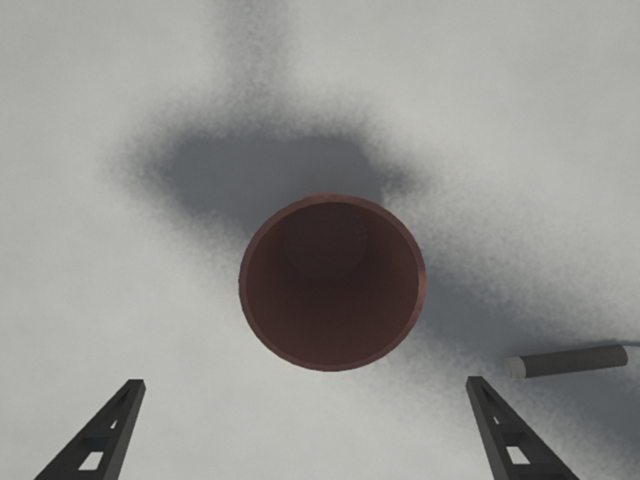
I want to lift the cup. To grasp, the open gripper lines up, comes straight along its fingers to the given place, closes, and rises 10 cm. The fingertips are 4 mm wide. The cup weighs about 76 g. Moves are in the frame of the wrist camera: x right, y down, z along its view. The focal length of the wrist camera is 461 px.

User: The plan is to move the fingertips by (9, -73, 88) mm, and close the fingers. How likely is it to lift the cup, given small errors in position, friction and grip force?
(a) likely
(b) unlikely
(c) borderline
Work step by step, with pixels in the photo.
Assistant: Open fingertips: (232, 172) and (426, 173)
Their height above the table: 71 mm
Way in: clear.
The fingers overlap it by 23 mm from their tips.
They only catch its edge, so the first finger pushes it aside.
Answer: b
